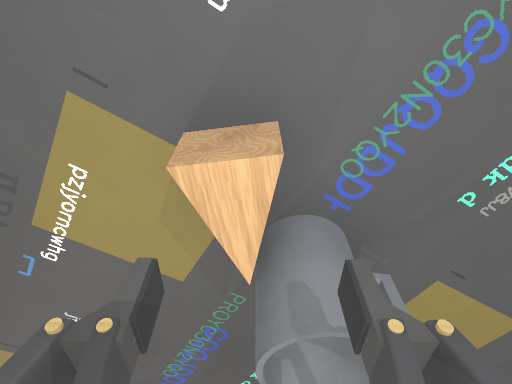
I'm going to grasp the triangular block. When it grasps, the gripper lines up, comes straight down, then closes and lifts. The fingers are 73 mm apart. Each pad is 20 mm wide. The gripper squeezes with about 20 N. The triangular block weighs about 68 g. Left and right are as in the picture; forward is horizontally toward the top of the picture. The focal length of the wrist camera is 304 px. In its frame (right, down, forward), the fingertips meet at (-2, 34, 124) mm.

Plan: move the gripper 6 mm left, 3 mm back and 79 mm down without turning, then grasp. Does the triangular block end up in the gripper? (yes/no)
yes

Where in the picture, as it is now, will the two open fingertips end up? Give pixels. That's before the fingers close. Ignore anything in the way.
(184, 180) and (300, 181)

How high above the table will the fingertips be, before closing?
10 mm

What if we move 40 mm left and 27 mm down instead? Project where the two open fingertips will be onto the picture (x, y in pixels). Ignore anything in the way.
(91, 232) and (244, 233)

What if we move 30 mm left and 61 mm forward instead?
(25, 134) and (272, 137)

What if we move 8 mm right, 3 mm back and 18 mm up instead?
(171, 317) and (372, 318)

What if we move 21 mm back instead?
(169, 308) and (333, 308)
